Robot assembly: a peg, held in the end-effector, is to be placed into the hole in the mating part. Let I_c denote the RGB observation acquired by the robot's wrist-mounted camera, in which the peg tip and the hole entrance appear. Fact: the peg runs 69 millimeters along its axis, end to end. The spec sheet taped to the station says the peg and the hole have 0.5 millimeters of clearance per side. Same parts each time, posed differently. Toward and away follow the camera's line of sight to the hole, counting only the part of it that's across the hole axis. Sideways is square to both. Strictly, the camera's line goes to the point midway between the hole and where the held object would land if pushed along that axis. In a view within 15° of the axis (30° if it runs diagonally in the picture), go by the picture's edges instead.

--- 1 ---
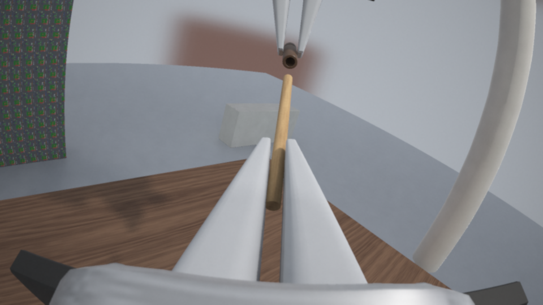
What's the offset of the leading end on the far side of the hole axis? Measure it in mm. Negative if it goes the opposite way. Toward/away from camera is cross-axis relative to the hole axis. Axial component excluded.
-1.2
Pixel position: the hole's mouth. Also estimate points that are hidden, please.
[290, 61]

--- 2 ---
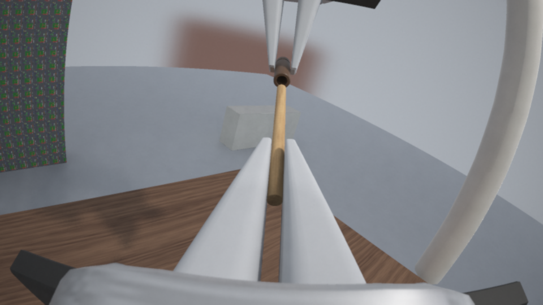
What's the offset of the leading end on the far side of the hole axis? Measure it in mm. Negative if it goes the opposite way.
0.0
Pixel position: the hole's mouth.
[281, 80]

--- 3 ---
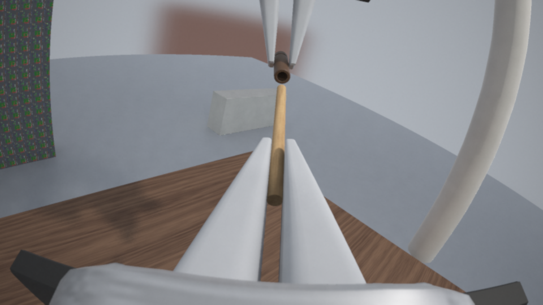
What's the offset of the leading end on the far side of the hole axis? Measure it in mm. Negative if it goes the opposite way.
-0.8
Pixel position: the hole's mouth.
[282, 76]

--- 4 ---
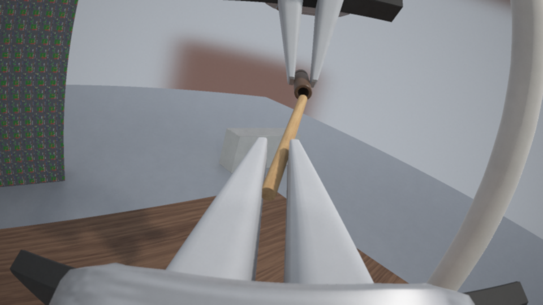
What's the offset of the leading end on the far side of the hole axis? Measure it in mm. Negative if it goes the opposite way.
2.2
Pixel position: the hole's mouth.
[303, 92]

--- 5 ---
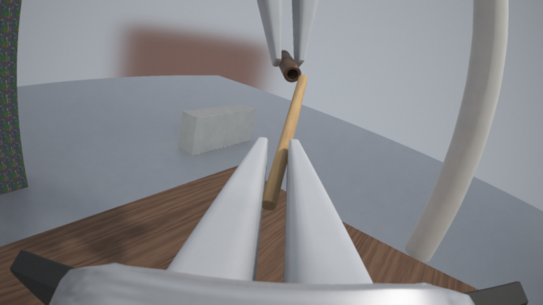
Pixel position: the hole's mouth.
[292, 74]

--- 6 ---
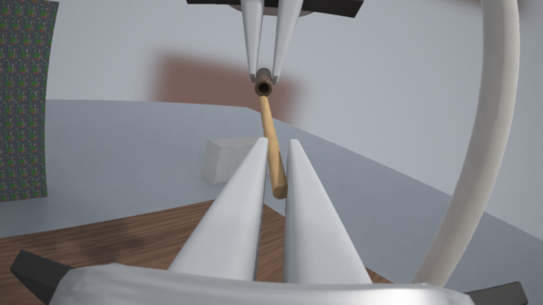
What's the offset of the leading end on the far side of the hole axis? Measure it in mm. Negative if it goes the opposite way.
4.5
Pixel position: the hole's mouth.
[263, 88]

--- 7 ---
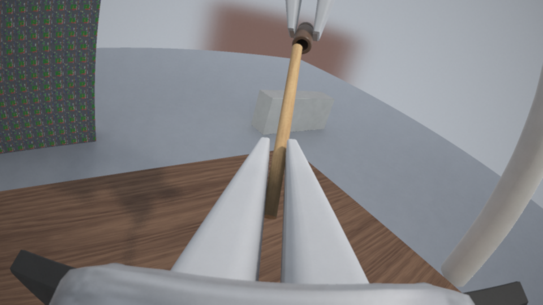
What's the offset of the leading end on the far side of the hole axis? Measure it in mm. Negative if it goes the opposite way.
0.5
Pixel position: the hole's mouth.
[301, 45]

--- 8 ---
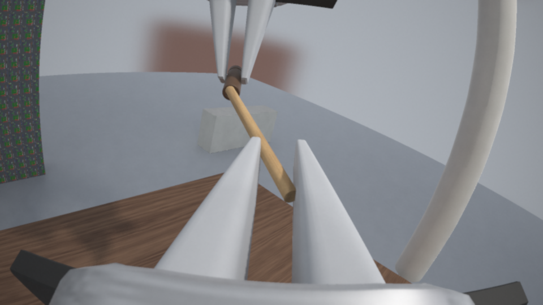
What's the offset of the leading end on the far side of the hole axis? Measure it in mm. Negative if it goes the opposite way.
-2.3
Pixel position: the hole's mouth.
[231, 92]
